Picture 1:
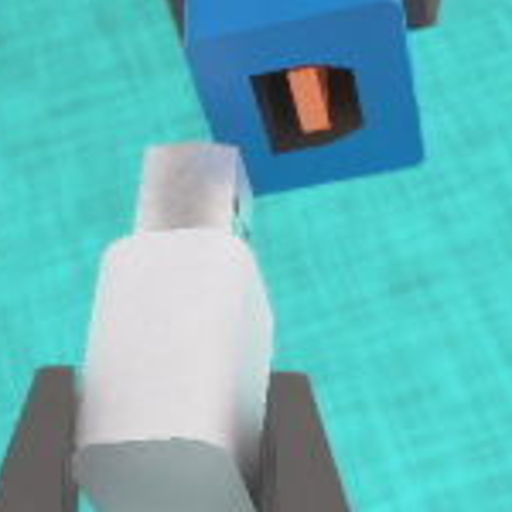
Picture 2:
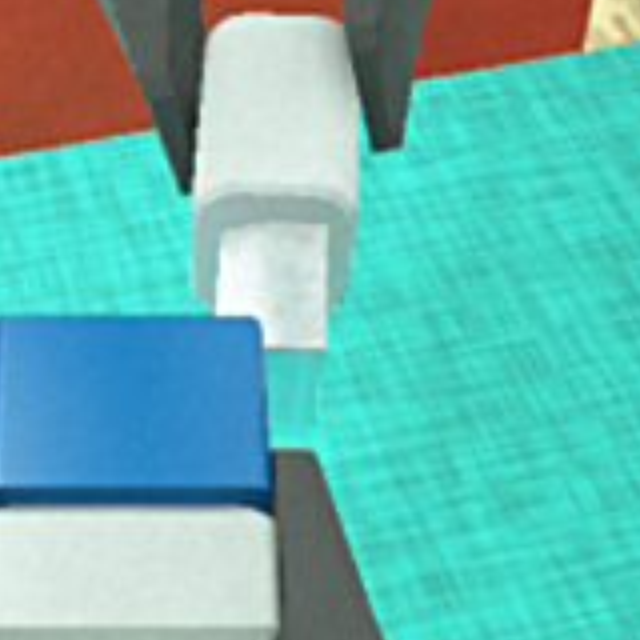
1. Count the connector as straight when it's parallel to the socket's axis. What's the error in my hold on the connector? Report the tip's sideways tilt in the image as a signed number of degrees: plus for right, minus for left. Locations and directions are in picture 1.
5°
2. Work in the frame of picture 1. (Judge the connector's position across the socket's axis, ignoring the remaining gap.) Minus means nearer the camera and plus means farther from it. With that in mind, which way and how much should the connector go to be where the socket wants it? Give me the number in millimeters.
-4 mm
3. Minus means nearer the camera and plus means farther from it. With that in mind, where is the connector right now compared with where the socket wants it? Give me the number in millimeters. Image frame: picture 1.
+4 mm
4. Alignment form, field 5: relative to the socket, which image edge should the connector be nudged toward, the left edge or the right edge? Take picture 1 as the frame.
Right edge
